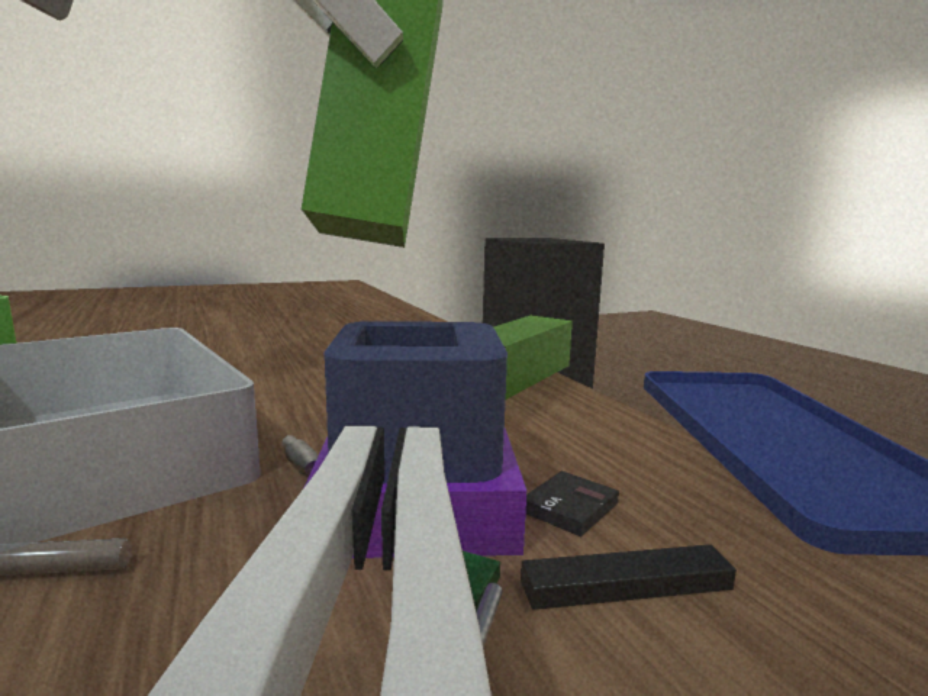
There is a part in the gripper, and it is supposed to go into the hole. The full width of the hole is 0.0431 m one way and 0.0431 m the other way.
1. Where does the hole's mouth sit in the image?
[408, 334]
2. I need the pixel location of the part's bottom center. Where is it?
[357, 230]
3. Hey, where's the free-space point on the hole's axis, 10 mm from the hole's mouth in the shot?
[407, 311]
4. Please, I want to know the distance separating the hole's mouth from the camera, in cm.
24.7 cm
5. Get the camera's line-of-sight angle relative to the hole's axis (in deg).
77°
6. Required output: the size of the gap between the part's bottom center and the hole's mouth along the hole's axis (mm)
44.4 mm
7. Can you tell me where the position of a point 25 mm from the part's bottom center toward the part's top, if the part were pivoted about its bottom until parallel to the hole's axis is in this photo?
[356, 171]
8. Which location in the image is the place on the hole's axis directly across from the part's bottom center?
[407, 232]
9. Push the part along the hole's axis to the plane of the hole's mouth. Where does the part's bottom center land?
[359, 328]
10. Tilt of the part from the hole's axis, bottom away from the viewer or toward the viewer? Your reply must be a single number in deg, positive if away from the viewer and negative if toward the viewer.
-15
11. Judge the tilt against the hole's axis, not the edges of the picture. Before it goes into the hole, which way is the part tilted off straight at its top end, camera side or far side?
Far side
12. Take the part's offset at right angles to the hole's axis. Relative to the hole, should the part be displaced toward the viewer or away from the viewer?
Toward the viewer
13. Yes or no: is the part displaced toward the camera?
No
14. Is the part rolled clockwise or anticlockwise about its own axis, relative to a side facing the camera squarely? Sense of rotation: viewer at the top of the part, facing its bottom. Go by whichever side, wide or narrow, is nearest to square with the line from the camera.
clockwise
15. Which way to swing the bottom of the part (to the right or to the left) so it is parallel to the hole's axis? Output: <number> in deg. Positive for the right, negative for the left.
10
